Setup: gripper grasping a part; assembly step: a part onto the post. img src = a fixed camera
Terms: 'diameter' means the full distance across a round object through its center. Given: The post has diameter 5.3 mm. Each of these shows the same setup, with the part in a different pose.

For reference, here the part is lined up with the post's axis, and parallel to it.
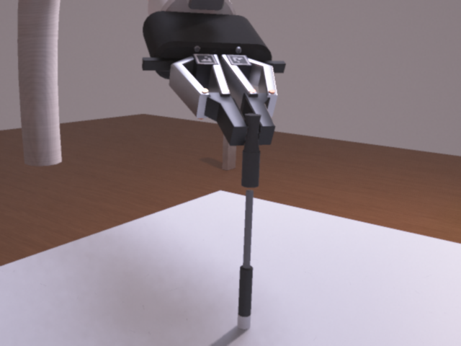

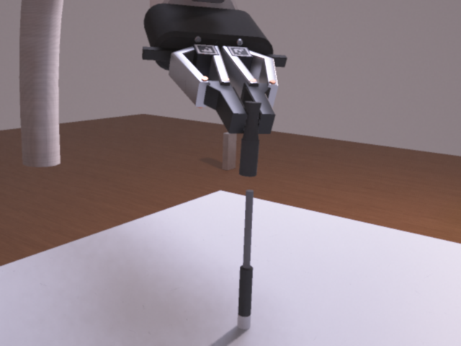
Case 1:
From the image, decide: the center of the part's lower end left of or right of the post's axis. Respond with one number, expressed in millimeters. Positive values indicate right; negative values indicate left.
-1.8
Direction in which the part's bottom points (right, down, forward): [-0.07, 0.97, 0.22]
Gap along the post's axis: 12.0 mm

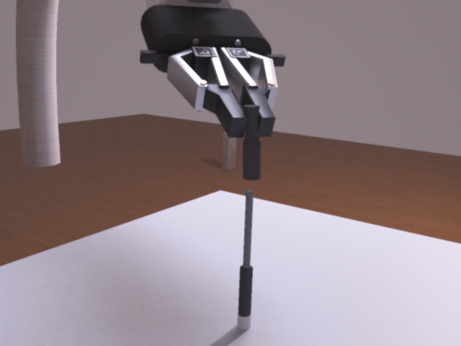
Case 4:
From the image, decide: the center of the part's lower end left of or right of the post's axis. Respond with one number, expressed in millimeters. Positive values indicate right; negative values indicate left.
1.0
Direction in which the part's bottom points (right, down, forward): [0.01, 0.97, 0.25]
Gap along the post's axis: 9.9 mm

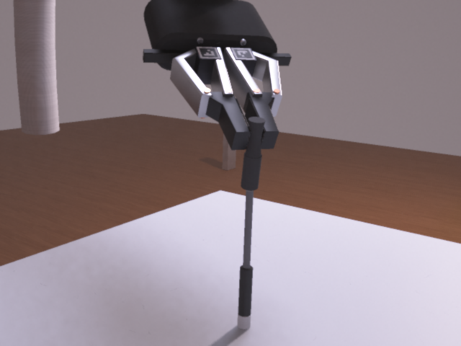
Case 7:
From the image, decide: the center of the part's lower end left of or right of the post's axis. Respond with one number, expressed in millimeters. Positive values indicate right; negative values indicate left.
-0.3
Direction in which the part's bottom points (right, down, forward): [-0.08, 0.89, 0.44]
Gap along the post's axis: 3.0 mm

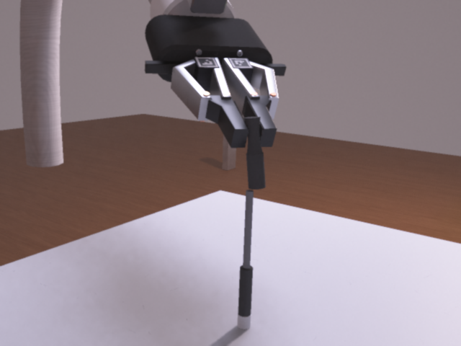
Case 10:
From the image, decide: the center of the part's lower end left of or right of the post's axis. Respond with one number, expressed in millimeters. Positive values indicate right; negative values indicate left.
4.9
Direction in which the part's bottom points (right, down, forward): [0.07, 0.98, 0.17]
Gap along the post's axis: 1.3 mm

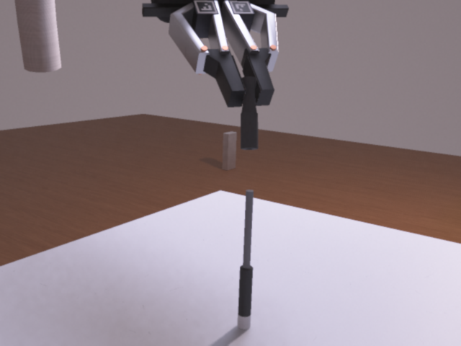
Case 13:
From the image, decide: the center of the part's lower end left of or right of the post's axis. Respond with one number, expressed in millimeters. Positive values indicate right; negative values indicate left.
-1.5
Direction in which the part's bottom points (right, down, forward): [0.00, 1.00, -0.06]
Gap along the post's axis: 28.0 mm

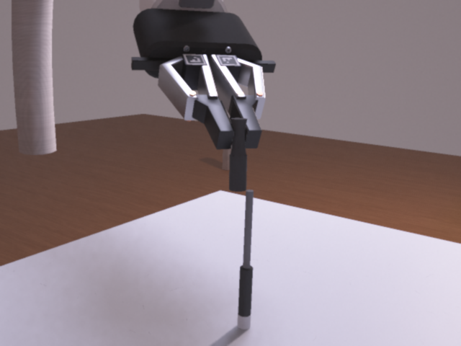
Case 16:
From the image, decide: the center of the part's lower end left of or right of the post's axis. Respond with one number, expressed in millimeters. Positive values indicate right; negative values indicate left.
-8.2
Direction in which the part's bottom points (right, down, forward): [-0.02, 0.98, 0.18]
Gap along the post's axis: 0.5 mm

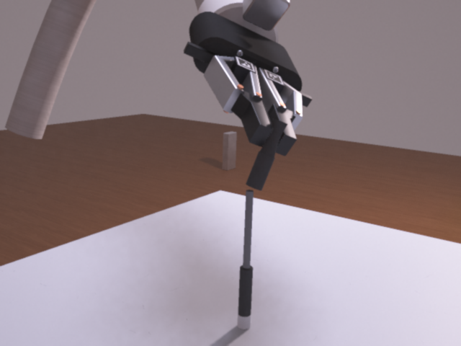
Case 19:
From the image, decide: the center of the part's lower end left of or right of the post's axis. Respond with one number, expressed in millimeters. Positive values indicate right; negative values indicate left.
2.5
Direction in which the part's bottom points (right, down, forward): [-0.37, 0.92, 0.09]
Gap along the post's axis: 2.2 mm
